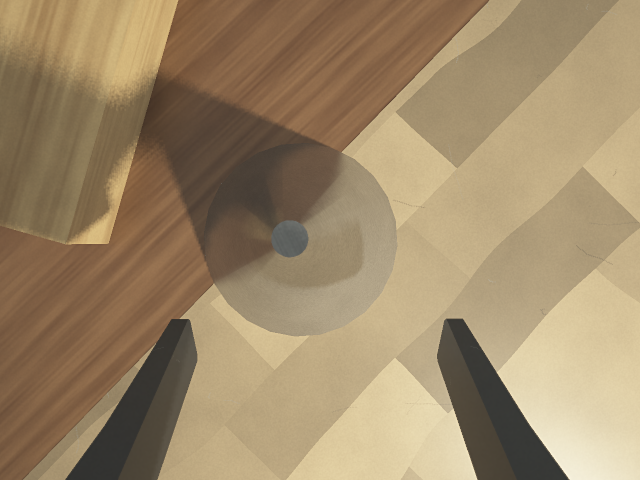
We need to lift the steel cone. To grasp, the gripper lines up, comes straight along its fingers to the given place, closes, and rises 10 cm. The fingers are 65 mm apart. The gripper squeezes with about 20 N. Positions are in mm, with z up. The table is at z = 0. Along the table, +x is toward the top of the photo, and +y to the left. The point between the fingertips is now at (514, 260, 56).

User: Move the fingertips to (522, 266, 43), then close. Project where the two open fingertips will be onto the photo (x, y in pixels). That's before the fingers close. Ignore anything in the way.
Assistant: (185, 299) and (403, 299)

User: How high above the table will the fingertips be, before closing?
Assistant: 43 mm

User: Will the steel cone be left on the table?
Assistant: Yes.
